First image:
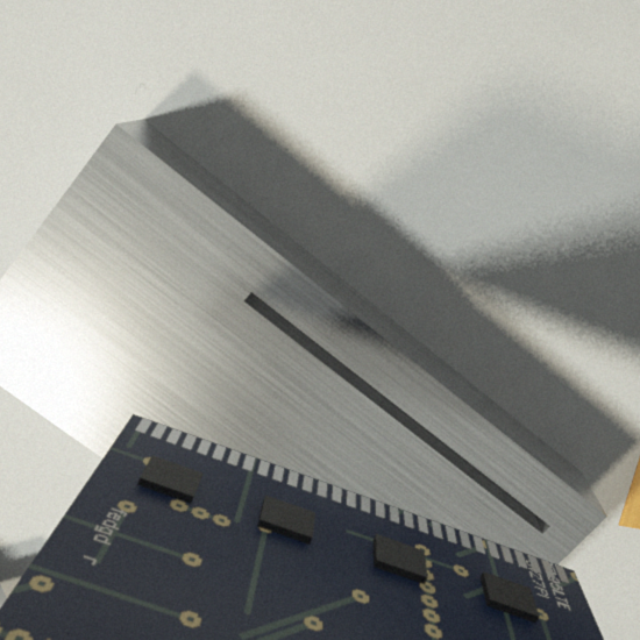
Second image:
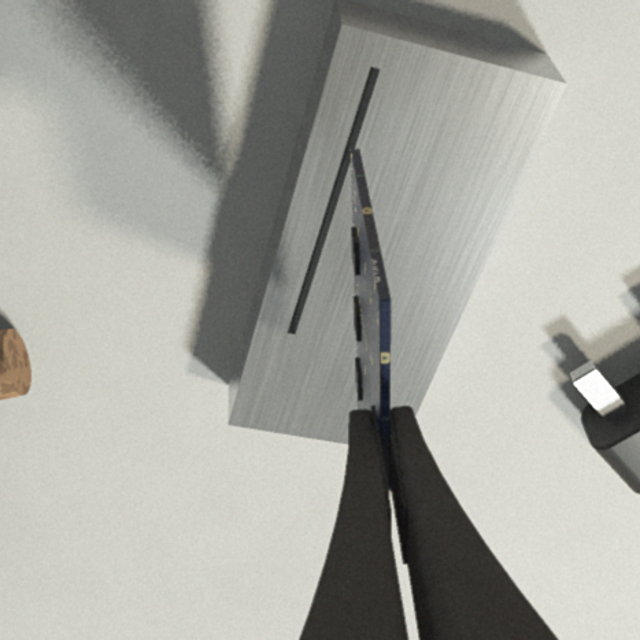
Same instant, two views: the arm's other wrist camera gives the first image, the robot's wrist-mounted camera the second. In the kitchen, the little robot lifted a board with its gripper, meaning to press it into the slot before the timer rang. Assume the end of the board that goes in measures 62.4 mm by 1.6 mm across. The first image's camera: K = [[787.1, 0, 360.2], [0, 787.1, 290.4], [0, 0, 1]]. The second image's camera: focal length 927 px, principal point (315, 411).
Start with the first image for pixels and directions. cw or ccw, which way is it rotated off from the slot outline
ccw
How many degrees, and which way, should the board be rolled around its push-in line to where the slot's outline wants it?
18° clockwise.
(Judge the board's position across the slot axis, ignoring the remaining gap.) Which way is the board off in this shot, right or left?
It's off to the left.
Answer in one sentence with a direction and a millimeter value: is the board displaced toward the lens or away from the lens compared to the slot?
It is displaced 0.9 mm away from the lens.
